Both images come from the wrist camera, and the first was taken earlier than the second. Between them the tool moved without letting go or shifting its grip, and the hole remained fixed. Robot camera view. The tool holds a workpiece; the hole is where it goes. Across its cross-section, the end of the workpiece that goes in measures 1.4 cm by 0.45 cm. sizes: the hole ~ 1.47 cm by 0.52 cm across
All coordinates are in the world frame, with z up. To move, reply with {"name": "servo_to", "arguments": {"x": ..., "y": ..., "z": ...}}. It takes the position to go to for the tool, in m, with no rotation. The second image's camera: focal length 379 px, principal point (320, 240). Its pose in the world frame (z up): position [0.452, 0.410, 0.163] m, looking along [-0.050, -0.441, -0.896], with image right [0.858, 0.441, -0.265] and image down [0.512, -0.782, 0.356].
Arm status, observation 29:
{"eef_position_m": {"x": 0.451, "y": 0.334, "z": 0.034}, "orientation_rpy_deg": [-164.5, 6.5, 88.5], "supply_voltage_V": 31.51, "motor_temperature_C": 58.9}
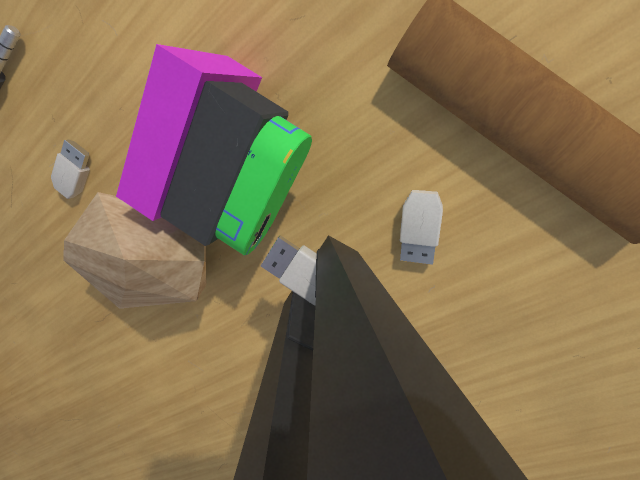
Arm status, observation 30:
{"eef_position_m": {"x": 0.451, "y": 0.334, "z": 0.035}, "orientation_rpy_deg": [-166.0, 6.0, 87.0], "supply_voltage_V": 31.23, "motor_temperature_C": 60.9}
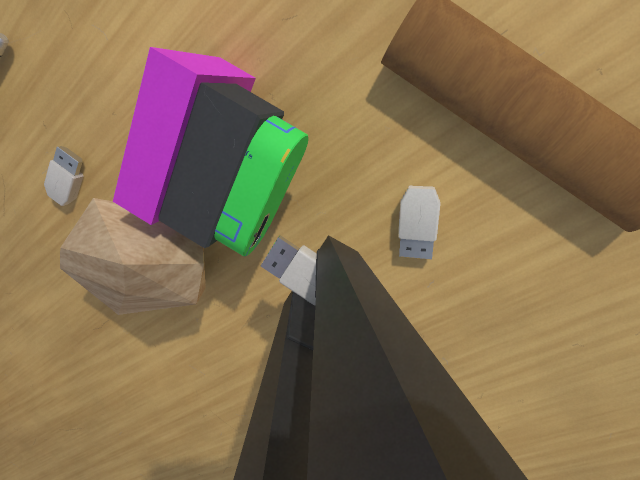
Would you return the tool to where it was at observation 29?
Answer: {"name": "servo_to", "arguments": {"x": 0.451, "y": 0.334, "z": 0.034}}

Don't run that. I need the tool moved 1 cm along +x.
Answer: {"name": "servo_to", "arguments": {"x": 0.461, "y": 0.334, "z": 0.035}}
